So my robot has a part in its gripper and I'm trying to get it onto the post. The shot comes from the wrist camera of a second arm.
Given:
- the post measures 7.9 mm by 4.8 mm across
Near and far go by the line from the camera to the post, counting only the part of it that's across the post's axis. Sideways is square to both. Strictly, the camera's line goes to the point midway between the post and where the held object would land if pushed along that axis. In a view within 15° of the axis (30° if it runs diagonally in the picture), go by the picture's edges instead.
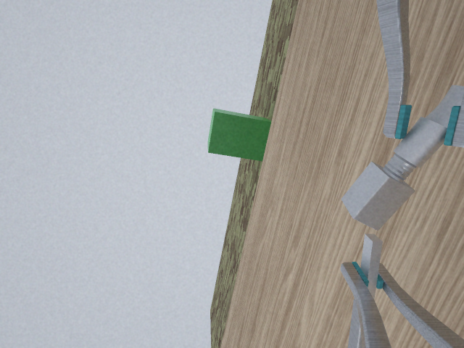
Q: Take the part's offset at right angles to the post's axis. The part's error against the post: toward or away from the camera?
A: Away

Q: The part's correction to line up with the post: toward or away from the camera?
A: Toward

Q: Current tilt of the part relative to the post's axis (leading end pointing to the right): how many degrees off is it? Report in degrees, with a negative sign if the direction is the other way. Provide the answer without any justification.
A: -29

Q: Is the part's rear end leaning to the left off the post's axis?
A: no

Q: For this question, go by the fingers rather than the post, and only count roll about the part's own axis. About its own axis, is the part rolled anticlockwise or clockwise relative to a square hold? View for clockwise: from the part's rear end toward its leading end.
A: clockwise

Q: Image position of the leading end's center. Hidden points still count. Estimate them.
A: (358, 214)

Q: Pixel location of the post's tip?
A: (373, 237)

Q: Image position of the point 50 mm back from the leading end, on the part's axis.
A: (432, 129)

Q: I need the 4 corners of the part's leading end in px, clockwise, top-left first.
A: (340, 198), (363, 210), (378, 231), (352, 218)

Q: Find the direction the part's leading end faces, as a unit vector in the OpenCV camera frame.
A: [-0.45, 0.80, 0.40]

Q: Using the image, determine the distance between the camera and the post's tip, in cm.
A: 15.0 cm

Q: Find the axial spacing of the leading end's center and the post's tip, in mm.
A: 9.8 mm

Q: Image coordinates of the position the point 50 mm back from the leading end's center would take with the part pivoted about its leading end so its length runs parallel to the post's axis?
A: (370, 113)

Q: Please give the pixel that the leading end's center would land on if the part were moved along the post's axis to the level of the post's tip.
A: (356, 231)
